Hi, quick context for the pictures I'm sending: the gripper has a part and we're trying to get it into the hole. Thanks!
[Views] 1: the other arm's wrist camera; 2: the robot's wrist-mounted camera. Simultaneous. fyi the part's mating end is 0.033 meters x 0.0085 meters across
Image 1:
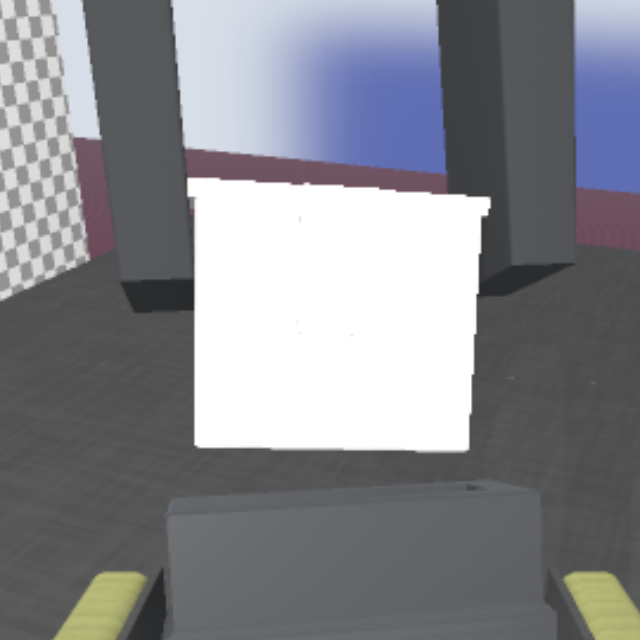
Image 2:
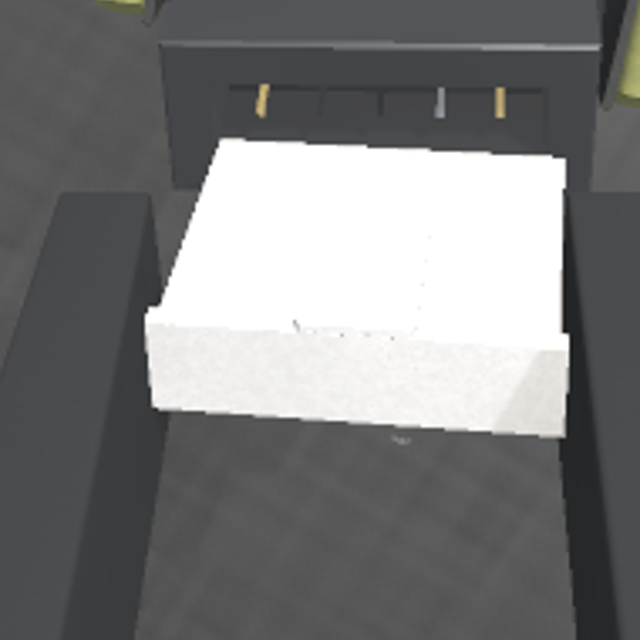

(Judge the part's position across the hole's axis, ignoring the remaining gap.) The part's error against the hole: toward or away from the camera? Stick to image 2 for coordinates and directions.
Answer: Away
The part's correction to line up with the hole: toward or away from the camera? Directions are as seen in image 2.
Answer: Toward
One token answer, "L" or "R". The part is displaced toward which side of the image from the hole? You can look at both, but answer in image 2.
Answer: R
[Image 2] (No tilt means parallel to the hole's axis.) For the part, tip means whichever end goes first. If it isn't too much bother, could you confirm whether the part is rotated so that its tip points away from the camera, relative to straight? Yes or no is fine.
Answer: Yes
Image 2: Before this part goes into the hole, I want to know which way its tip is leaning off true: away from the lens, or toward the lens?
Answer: Away from the lens
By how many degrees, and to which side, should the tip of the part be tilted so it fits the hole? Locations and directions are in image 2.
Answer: 4° to the left
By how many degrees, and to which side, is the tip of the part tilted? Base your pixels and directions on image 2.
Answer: 4° to the right
